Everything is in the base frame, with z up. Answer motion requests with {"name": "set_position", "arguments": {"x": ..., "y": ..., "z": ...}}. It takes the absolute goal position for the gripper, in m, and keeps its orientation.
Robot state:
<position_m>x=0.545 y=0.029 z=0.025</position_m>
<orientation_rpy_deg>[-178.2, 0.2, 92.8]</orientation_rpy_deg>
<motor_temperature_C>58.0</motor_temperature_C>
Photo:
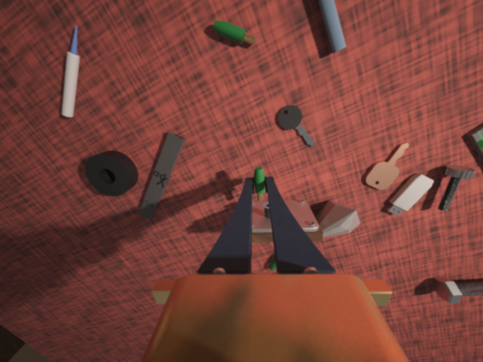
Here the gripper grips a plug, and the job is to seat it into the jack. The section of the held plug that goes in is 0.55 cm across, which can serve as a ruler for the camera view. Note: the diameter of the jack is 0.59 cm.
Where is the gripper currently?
x=0.545 y=0.029 z=0.025
